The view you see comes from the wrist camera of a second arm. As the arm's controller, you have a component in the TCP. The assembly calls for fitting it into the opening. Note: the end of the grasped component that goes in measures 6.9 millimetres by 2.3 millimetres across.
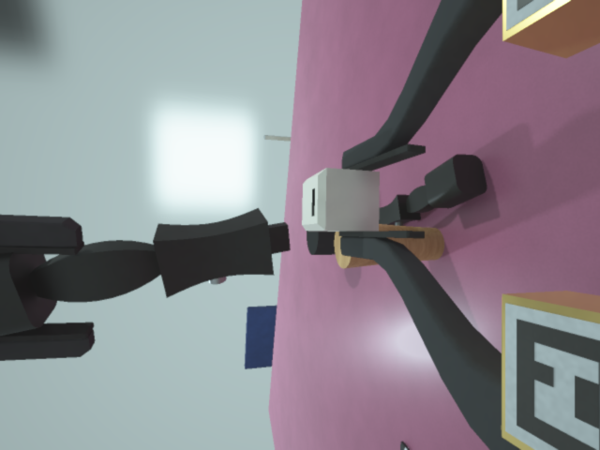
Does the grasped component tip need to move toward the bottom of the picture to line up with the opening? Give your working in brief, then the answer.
Tip at [288, 236], opening at [313, 202]
Gap along the axis ≈ 6.9 mm
Pushed straight in, it lands at [314, 236]
Its miss has a component of 34.3 px toward the bottom of the picture
Scale that way ≈ 3.89 px/mm
Offset = 34.3 / 3.89 = 8.8 mm
Answer: No
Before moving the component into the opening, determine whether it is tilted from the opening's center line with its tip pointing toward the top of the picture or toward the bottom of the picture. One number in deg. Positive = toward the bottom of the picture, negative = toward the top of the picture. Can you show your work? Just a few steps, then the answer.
Tip at [288, 236]
50 mm back along its center line: [59, 278]
If it were straight, that would be at [57, 231]
The difference has a component of 45.9 px toward the bottom of the picture
At about 4.72 px/mm, that's 45.9 / 4.72 = 9.7 mm
Its tail end leans asin(9.7 / 50) = 11° that way, so its tip points toward the top of the picture
Answer: -11
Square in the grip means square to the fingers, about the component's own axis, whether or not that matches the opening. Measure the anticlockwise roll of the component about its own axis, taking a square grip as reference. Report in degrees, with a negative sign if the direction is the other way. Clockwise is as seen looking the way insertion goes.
3
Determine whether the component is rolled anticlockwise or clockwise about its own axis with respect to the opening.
Clockwise
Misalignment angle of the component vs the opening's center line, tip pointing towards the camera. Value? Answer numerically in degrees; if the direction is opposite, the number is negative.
-1
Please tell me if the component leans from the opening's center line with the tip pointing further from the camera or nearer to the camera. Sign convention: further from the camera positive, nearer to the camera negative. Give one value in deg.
1
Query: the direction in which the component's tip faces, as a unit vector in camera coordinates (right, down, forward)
[0.95, -0.17, 0.25]
